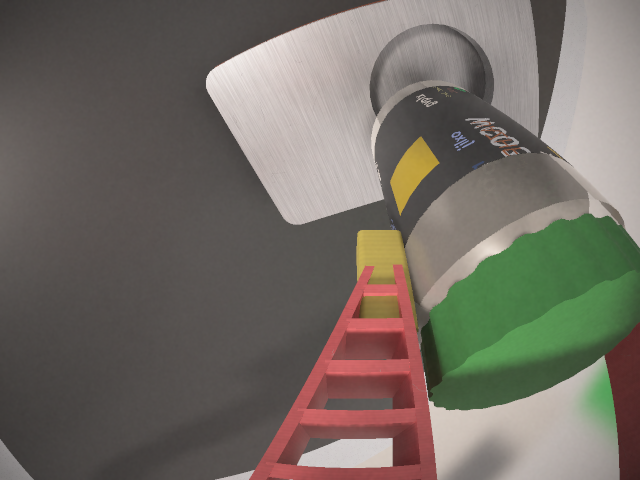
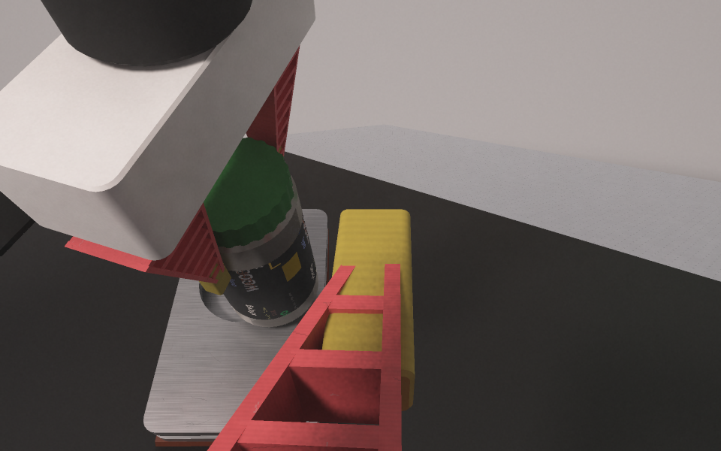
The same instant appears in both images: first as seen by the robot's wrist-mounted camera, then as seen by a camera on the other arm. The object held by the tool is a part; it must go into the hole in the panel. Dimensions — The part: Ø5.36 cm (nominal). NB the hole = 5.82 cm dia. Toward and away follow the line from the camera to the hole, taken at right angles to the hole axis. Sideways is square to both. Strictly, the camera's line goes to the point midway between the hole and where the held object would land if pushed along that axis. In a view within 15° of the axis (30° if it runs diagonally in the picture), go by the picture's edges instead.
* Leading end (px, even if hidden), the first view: (431, 139)
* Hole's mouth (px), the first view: (436, 90)
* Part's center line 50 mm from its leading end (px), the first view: (477, 205)
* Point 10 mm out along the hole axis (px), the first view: (445, 97)
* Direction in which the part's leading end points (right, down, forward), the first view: [0.04, -0.66, 0.75]
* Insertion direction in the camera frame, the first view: [-0.02, -0.70, 0.72]
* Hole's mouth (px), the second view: (246, 278)
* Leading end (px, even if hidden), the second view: (274, 285)
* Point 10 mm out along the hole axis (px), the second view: (244, 270)
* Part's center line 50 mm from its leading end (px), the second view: (255, 242)
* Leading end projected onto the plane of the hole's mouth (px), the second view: (275, 291)
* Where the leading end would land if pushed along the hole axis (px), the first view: (426, 133)
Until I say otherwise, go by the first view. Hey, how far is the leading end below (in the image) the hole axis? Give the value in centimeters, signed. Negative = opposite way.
2.07
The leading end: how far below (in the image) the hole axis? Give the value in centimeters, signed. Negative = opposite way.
2.07
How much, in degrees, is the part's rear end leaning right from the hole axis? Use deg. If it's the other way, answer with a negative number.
-3.7
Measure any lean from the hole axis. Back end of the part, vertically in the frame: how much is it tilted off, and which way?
2.7°, up
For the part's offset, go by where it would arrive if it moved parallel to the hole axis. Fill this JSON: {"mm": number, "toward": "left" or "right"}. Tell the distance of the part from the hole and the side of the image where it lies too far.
{"mm": 1.2, "toward": "left"}
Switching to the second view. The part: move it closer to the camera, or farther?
Farther
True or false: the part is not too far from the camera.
True
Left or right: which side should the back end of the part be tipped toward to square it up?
Right
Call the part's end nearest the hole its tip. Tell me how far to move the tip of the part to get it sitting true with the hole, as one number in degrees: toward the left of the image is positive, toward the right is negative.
4.5°
